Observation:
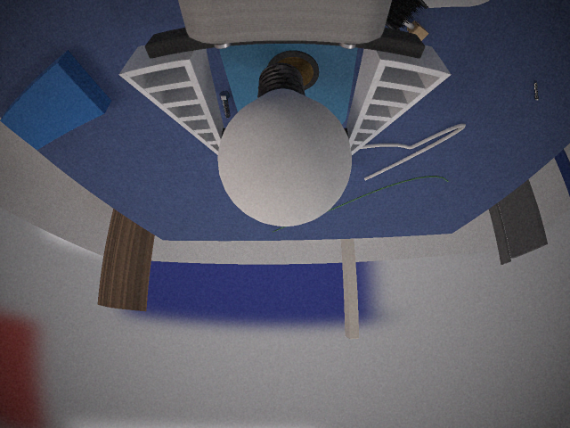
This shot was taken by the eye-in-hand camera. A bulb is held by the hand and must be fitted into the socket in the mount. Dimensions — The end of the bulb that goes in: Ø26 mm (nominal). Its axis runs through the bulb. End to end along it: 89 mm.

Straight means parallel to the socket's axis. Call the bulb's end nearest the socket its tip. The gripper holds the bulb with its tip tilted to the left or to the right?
The tip is tilted to the left.
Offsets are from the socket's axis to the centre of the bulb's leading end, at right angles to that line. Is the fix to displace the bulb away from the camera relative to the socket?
Yes
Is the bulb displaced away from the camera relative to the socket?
No
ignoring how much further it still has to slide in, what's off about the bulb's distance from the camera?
it's too close
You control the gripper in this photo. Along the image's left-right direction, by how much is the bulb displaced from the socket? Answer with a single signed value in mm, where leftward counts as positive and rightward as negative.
+8 mm
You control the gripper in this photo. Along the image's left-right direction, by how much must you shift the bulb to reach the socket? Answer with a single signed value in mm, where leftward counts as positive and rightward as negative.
-8 mm
